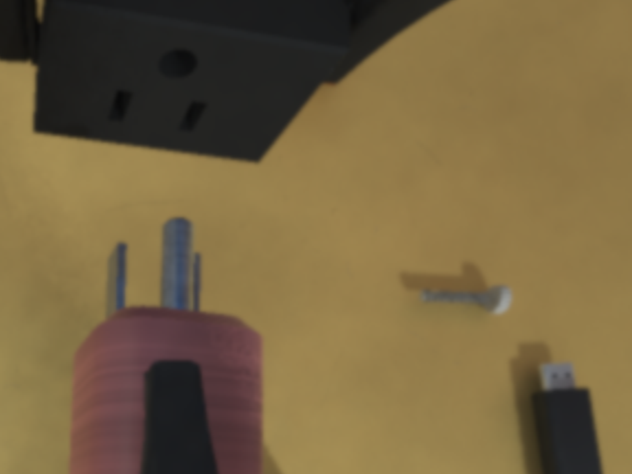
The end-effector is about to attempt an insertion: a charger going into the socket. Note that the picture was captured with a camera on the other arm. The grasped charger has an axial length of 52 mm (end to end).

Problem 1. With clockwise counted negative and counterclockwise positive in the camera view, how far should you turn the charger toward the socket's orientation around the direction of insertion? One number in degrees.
+3°
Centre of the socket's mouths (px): (165, 90)
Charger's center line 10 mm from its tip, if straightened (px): (162, 300)
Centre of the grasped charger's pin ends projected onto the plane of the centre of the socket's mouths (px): (167, 101)
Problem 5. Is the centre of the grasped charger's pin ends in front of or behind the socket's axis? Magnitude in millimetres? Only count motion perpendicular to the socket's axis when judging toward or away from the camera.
3 mm behind
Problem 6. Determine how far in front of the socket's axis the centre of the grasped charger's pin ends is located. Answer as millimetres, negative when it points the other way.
-3
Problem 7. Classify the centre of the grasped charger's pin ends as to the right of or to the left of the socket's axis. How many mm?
0 mm
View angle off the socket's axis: 52°
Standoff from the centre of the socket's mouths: 25 mm
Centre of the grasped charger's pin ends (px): (164, 240)
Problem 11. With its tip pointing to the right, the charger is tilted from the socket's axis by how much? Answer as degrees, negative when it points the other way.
0
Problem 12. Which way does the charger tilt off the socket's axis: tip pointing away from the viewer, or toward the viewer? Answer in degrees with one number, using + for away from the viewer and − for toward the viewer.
0
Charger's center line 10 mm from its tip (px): (162, 300)
